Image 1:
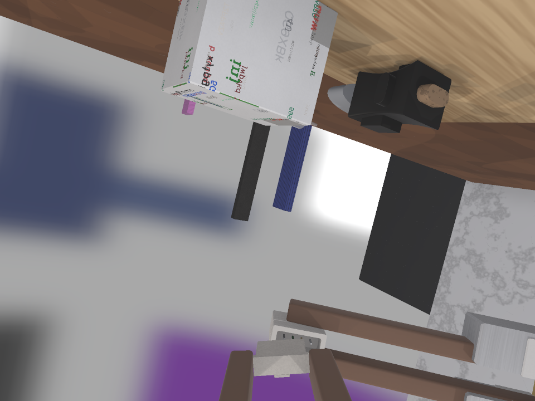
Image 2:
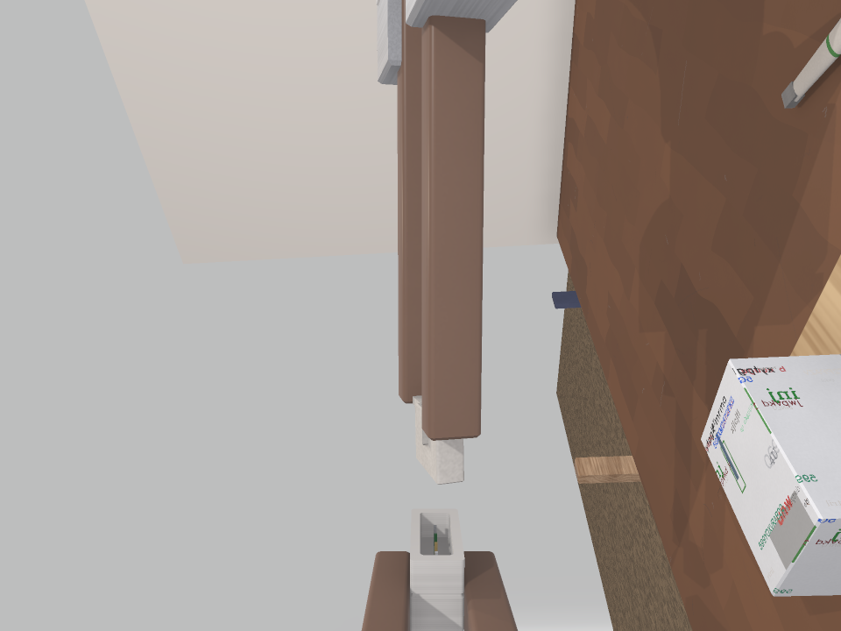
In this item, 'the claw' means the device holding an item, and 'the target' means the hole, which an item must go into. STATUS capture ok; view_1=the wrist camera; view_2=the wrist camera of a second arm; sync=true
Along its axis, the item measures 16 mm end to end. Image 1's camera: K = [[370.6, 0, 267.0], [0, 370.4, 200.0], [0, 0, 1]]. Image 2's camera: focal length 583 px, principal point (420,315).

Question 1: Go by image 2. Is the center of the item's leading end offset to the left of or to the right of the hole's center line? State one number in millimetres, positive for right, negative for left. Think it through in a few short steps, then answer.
Leading end at (438,469), hole at (435,532)
Gap along the axis ≈ 11.9 mm
Pushed straight in, it lands at (438,515)
Its miss has a component of 2.8 px right
Scale that way ≈ 4.16 px/mm
Offset = 2.8 / 4.16 = 0.7 mm
Answer: +0.7
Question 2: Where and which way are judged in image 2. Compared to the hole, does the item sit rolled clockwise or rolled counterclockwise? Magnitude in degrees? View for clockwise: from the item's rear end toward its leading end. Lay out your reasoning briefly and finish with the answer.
Across its leading end, its midline runs from (425,471) to (451,468)
Matched to the hole, that would run from (425,469) to (452,469)
So it's rolled about 15° counterclockwise
Answer: 15° counterclockwise
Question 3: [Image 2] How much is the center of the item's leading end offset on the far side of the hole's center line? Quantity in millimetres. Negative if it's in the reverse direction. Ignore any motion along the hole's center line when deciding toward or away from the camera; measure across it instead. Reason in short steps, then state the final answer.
Image 2: leading end at (438,469), hole at (435,532)
Image 1: leading end at (281,347), hole at (298,342)
Let g be the gap along the axis, d the offset away from image 2's camera, and s the offset to the right in image 2
s ≈ 0.7 mm
In image 2 it looks 14.4 mm out along the axis: 0.89 g + 0.45 d = 14.4
In image 1 it looks -7.4 mm across the axis (right is positive): -0.91 d + 0.41 s = -7.4
Solving: g = 11.9 mm, d = 8.4 mm
Answer: +8.4
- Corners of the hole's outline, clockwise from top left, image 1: (277,330), (321,338), (318,354), (274,346)
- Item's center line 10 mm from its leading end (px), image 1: (281,357)
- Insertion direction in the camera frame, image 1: [0.00, 0.00, 1.00]
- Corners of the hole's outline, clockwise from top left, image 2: (419,512), (449,512), (454,555), (419,555)
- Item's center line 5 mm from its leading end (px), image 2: (438,449)
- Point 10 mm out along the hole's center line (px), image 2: (435,491)
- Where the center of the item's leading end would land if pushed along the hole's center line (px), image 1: (280,337)
